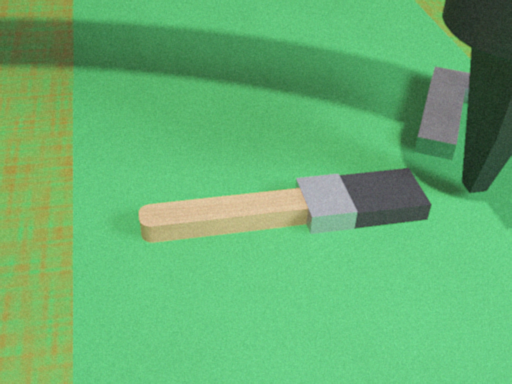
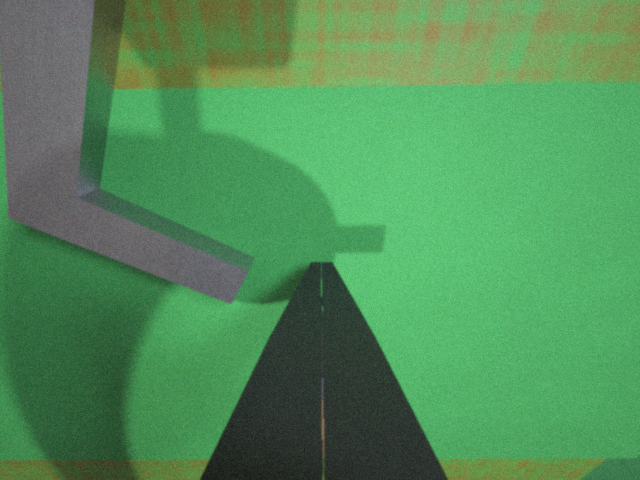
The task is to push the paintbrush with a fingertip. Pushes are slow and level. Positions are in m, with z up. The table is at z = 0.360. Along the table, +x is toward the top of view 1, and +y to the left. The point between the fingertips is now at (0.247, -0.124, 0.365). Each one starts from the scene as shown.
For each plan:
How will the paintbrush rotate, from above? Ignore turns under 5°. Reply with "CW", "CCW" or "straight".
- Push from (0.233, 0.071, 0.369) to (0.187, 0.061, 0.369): CCW
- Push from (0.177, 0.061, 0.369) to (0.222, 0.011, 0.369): CW
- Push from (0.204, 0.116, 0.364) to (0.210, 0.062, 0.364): straight
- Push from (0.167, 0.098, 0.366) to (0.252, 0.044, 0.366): CW
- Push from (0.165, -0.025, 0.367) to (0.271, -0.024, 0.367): CCW
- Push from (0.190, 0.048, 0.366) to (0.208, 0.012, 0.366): straight
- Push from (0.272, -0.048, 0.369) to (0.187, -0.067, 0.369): CW
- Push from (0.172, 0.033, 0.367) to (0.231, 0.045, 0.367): CW
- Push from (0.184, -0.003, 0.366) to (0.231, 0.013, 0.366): CW
